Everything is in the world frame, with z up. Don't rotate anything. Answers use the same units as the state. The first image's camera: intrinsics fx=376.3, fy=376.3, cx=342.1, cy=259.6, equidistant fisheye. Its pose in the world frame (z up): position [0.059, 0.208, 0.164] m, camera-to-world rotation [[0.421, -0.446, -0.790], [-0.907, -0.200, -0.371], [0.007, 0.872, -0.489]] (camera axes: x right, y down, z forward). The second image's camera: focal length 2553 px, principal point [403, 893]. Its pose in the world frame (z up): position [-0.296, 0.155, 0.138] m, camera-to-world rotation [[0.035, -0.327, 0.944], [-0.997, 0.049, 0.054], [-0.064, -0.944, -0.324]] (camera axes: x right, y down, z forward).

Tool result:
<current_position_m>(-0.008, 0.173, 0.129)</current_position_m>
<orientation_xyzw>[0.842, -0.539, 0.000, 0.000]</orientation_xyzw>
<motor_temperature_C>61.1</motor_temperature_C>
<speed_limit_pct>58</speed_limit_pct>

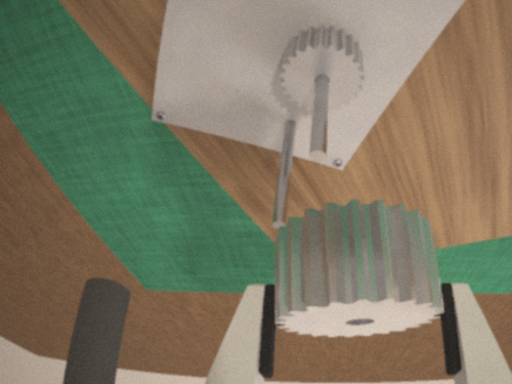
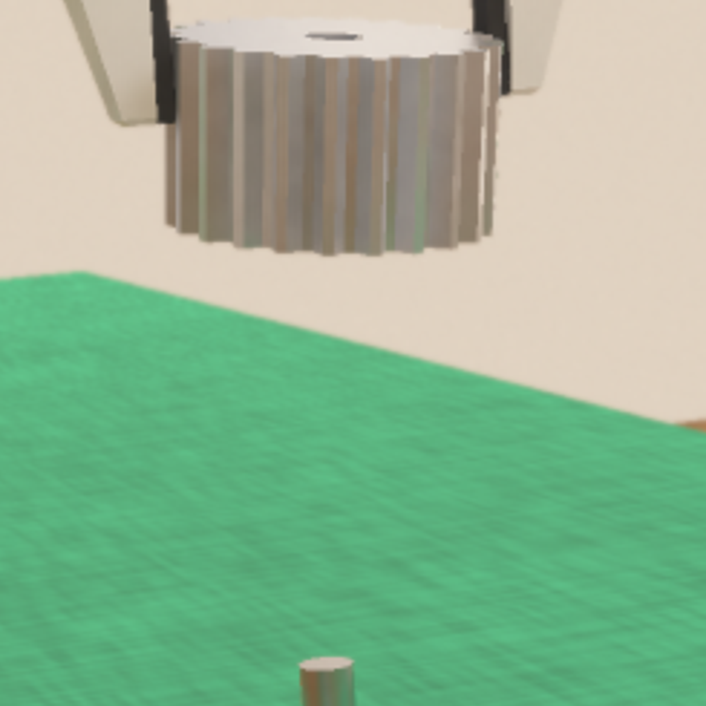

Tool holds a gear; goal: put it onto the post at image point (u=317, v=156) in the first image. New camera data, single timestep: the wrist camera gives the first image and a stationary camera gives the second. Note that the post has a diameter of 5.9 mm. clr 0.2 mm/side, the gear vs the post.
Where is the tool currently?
(-0.008, 0.173, 0.129)
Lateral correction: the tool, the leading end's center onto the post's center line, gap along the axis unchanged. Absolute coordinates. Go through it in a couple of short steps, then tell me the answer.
Now at (-0.008, 0.173, 0.129)
Move by (-0.020, 0.002, 0.000)
x: -0.008 - 0.020 = -0.028
y: 0.173 + 0.002 = 0.175
z: 0.129 + 0.000 = 0.129
So: (-0.028, 0.175, 0.129)
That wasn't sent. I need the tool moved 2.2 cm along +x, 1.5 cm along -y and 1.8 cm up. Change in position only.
(0.022, -0.015, 0.018)
